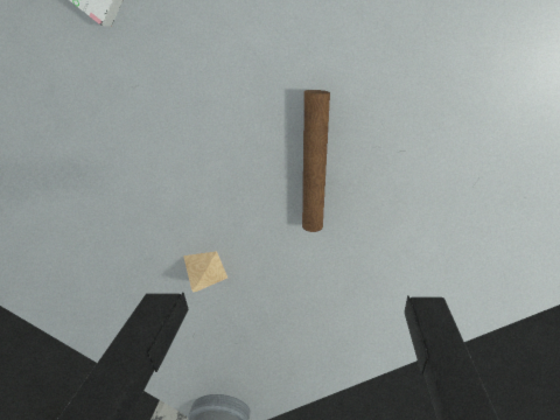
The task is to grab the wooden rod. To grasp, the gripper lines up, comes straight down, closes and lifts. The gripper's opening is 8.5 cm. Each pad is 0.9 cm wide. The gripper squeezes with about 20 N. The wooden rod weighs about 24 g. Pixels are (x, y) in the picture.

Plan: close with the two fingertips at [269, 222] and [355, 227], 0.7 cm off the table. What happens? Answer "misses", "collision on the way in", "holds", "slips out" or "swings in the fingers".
holds
